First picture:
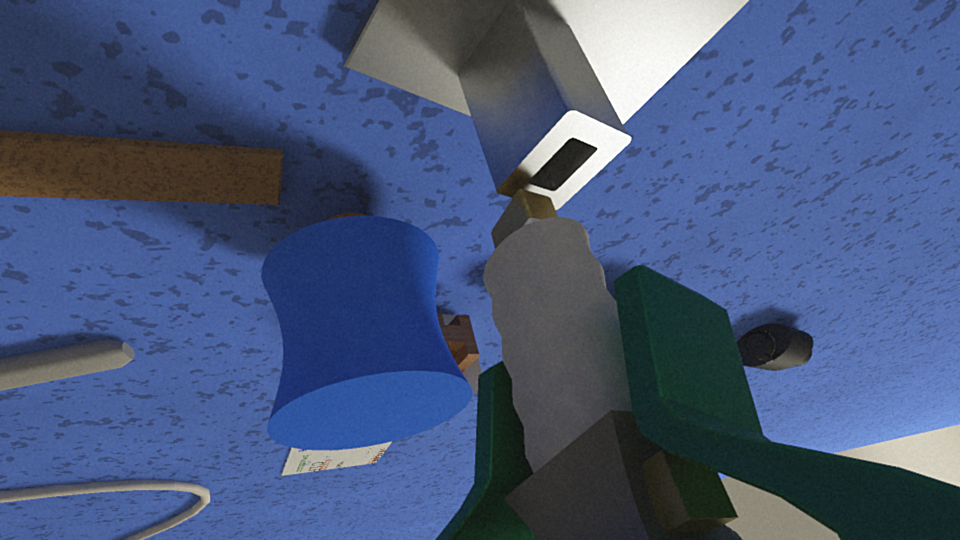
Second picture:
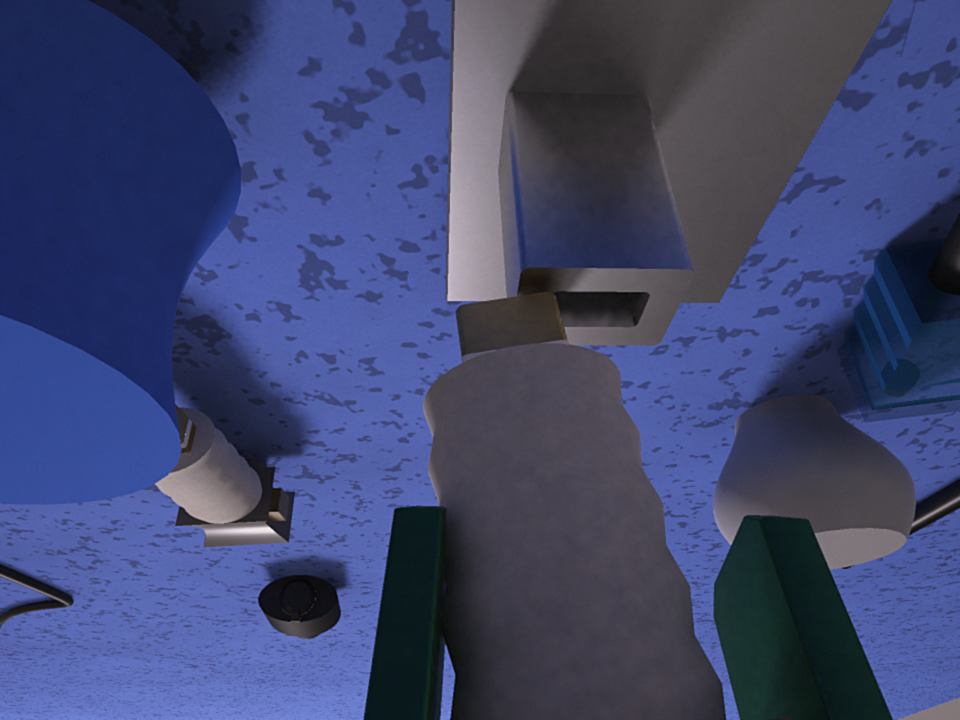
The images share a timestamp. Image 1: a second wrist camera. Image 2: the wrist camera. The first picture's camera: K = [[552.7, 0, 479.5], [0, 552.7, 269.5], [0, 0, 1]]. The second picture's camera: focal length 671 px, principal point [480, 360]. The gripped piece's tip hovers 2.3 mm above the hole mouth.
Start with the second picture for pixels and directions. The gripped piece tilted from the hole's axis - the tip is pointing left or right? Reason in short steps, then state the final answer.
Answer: Tip at [506, 317]
30 mm back along its center line: [558, 573]
If it were straight, that would be at [524, 590]
The difference has a component of 36.9 px right
At about 11.58 px/mm, that's 36.9 / 11.58 = 3.2 mm
Its rear end leans asin(3.2 / 30) = 6° that way, so its tip points left
=> left

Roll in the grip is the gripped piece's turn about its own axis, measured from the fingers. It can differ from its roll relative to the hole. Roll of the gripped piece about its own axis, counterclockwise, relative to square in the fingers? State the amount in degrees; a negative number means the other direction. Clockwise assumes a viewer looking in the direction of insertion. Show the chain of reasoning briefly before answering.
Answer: Across its tip, its midline runs from [459, 324] to [552, 310]
Square in the fingers, that would run from [459, 321] to [552, 314]
So it's rolled about 6° counterclockwise
=> 6

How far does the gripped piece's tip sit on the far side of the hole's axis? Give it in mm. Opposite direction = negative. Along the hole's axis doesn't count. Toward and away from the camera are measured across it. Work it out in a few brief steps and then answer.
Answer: The second picture: tip at [506, 317], hole at [596, 309]
The first picture: tip at [519, 214], hole at [562, 165]
Let g be the gap along the axis, d the offset away from the second picture's camera, and s the offset to the right in the second picture
s ≈ -10.3 mm
In the second picture it looks -0.8 mm out along the axis: 0.81 g + 0.59 d + 0.05 s = -0.8
In the first picture it looks -10.0 mm across the axis (right is positive): 0.69 d + 0.72 s = -10.0
Solving: g = 2.4 mm, d = -3.7 mm
=> -3.7

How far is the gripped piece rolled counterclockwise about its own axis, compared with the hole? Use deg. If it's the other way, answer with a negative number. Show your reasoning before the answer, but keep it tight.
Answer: Across its tip, its midline runs from [459, 324] to [552, 310]
Matched to the hole, that would run from [459, 320] to [552, 315]
So it's rolled about 8° counterclockwise
=> 8

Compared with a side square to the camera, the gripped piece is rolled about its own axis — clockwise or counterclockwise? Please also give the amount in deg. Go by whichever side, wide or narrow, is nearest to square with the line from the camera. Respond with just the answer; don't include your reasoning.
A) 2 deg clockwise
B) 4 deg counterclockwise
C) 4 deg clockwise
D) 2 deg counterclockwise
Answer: C

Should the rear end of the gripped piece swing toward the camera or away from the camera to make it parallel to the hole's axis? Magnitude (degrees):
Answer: away, 6 deg

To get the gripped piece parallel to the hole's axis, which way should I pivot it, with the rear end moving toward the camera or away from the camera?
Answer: away
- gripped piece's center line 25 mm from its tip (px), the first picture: [558, 332]
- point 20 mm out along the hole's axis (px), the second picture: [621, 467]
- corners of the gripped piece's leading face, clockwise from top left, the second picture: [456, 305], [552, 290], [552, 329], [462, 342]
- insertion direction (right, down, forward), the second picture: [-0.03, -0.84, 0.54]
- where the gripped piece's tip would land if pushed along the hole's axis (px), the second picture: [505, 301]
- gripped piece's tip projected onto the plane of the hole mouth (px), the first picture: [516, 204]

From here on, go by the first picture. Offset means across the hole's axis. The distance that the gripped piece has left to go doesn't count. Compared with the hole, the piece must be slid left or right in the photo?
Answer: Right

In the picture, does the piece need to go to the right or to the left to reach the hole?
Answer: It needs to go to the right.
